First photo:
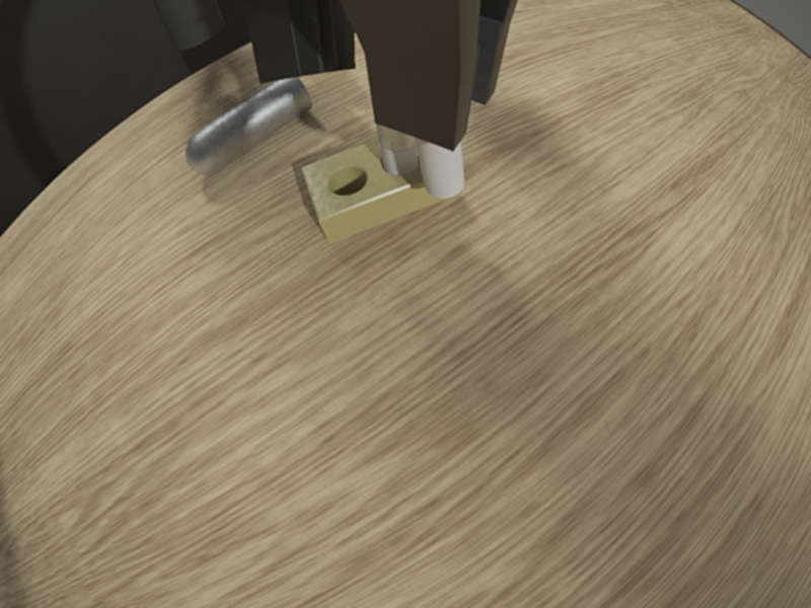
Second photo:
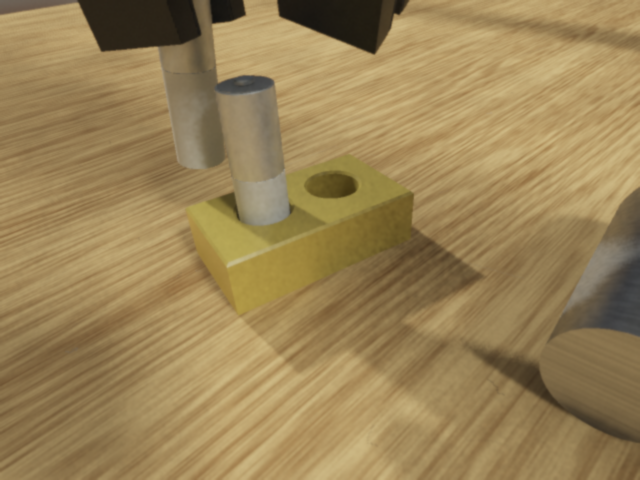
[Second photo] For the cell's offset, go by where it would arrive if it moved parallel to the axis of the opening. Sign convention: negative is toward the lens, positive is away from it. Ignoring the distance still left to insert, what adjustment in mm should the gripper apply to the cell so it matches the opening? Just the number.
-12.4
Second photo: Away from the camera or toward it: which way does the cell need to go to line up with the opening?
toward
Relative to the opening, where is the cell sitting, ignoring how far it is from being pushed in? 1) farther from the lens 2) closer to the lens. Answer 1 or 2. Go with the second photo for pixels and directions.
1
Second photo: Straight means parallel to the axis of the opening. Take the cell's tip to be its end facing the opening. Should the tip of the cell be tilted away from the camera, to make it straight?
No
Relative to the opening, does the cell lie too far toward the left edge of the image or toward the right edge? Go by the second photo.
It lies too far toward the left edge.
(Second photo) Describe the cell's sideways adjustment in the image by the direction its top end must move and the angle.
Left, 5°
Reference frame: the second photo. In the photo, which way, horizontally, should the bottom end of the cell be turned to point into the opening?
Right
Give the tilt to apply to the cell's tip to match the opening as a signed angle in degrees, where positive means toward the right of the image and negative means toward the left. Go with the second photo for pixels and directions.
+5°
